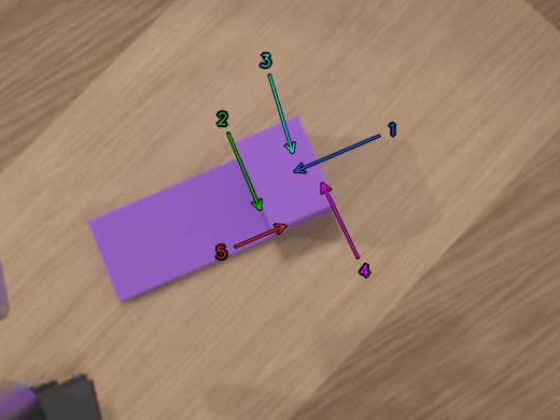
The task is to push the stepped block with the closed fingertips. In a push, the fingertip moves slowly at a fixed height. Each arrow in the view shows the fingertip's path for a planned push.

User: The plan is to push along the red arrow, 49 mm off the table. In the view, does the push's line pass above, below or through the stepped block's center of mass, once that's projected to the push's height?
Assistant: Below it

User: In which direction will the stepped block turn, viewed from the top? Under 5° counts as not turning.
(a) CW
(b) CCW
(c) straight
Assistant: b
